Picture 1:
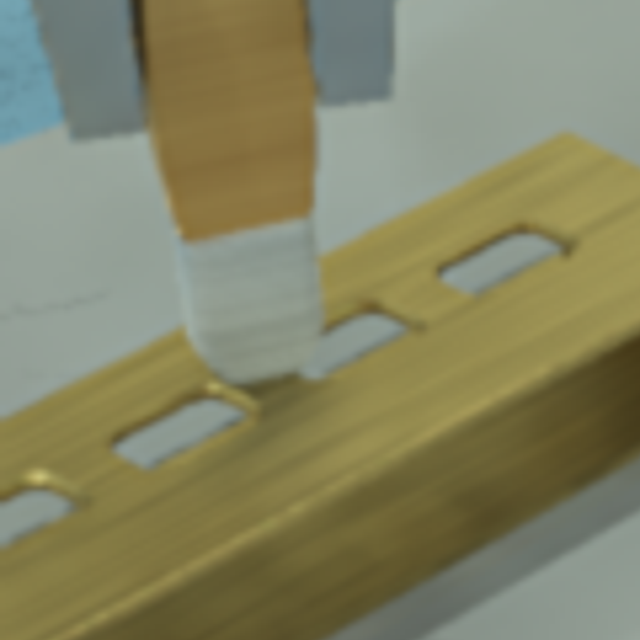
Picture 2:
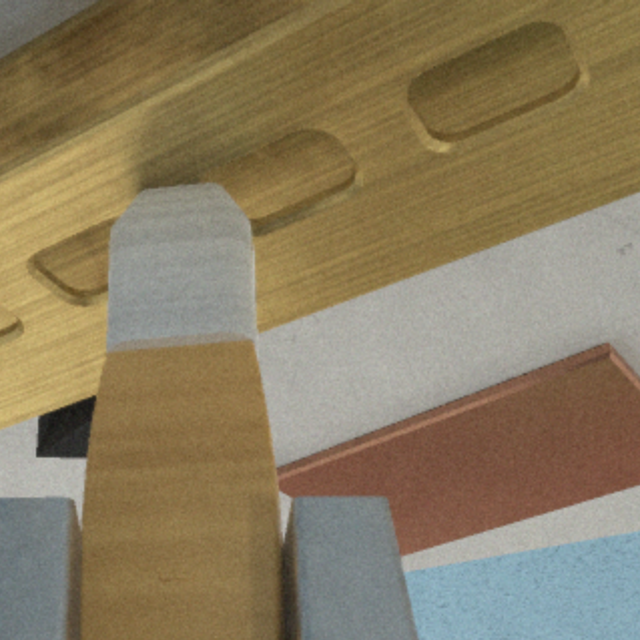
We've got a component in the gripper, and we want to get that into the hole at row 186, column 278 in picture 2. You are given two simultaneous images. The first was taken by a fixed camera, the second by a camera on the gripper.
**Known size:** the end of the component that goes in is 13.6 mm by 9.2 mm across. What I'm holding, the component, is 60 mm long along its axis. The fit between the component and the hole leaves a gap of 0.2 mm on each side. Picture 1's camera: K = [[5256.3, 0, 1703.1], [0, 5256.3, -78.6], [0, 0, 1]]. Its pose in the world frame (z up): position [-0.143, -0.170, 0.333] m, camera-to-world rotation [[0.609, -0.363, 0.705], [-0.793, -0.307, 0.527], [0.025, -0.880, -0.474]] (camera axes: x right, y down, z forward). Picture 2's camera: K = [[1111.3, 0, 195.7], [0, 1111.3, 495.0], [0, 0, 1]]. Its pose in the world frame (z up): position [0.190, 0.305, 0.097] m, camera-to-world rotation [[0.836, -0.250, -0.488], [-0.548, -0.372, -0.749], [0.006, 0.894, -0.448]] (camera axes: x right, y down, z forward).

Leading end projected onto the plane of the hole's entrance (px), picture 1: (260, 365)
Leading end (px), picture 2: (183, 206)
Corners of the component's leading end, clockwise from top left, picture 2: (133, 190), (223, 181), (230, 221), (144, 230)
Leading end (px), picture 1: (260, 363)
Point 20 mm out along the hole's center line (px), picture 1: (329, 179)

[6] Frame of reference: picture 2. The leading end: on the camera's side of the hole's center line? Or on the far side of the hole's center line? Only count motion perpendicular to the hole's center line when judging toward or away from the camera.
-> Far side

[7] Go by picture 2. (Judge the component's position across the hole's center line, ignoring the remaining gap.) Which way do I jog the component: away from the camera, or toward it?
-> toward
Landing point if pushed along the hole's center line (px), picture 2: (183, 204)
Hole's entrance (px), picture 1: (348, 338)
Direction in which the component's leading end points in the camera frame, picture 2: [-0.01, -0.90, 0.44]
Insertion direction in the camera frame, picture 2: [-0.01, -0.89, 0.45]
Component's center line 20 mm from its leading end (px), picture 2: (183, 376)
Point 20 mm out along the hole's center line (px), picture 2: (287, 356)

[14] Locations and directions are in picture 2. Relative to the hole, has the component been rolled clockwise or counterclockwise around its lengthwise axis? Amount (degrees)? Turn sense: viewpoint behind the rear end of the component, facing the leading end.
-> 25 deg clockwise

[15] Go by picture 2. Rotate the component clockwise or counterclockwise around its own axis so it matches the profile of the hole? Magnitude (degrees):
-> 25 deg counterclockwise
